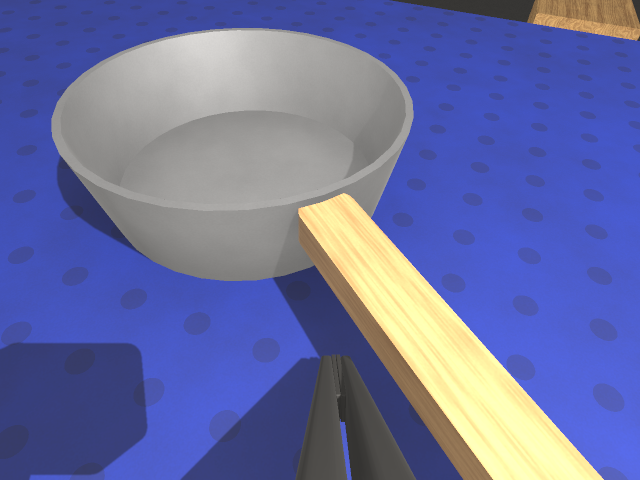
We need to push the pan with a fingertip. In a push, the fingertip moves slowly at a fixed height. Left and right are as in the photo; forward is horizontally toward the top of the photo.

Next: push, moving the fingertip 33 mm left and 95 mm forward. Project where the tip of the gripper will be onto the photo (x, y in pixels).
[263, 187]

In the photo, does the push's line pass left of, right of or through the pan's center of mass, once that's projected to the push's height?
Through it

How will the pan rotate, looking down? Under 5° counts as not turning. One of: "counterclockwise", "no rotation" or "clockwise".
no rotation

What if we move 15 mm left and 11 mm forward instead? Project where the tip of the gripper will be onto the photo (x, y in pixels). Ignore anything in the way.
[293, 336]
